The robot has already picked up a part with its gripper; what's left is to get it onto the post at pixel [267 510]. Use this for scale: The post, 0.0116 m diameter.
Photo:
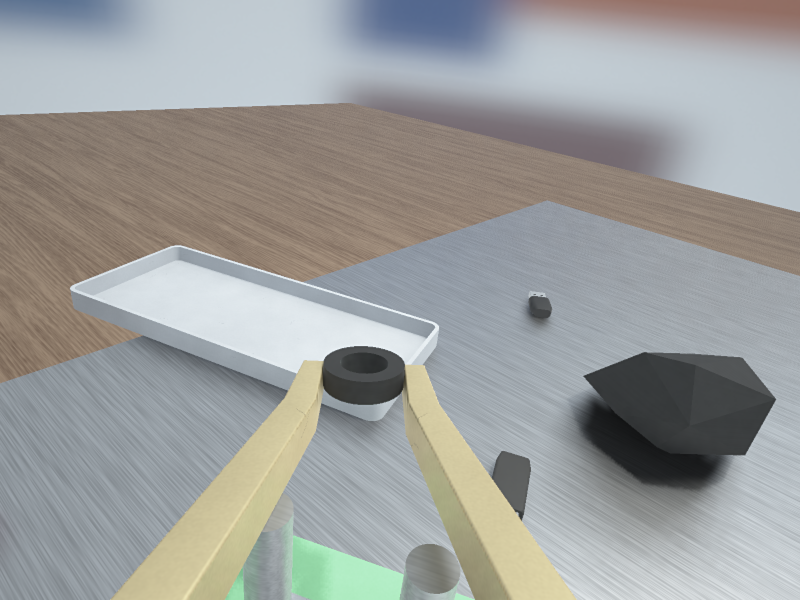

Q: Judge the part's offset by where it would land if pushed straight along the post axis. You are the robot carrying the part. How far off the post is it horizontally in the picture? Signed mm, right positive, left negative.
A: +22 mm
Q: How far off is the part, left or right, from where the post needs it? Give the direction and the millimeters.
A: 22 mm right
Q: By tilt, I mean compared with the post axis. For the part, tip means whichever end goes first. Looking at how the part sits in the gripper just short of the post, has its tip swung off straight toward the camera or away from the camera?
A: Its tip has swung 8° toward the camera.
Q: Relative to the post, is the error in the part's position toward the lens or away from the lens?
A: Away from the lens
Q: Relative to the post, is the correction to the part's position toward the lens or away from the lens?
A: Toward the lens
